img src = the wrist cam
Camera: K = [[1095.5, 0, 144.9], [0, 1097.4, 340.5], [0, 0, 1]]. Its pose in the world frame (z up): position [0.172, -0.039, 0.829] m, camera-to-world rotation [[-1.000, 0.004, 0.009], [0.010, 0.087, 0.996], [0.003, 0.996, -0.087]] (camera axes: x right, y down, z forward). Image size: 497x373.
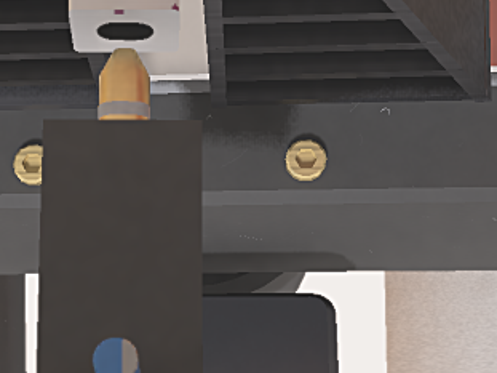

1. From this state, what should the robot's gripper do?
It's lined up and straight, so push it straight in.
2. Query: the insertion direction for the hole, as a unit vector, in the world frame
[-0.01, 0.12, -0.99]
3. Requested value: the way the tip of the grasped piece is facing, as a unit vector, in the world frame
[-0.01, 0.12, -0.99]
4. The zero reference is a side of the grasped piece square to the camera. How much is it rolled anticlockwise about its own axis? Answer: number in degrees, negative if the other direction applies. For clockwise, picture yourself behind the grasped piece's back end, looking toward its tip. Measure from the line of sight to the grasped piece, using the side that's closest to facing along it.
1.9
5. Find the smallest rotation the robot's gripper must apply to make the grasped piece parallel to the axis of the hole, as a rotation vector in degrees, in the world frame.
[0, 0, 0]
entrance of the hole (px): (125, 31)
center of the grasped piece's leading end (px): (124, 51)
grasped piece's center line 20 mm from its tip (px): (121, 293)
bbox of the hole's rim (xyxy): [96, 22, 153, 40]
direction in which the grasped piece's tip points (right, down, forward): [0.01, -0.98, 0.20]
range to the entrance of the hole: 9.2 cm
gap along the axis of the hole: 2 mm
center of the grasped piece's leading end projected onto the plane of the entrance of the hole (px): (125, 31)
